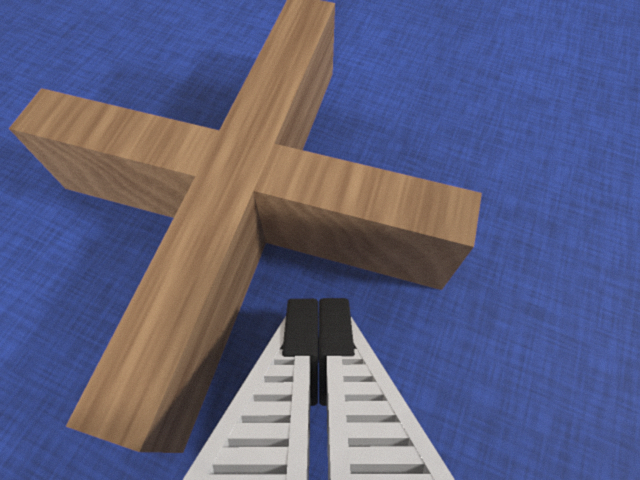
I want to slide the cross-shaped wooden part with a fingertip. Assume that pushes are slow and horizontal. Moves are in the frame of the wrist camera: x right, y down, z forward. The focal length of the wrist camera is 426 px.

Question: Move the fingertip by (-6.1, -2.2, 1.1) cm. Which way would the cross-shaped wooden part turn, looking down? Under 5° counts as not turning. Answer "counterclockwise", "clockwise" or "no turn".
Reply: clockwise

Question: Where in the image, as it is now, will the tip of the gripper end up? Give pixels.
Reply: (115, 243)

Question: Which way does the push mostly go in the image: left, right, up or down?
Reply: left
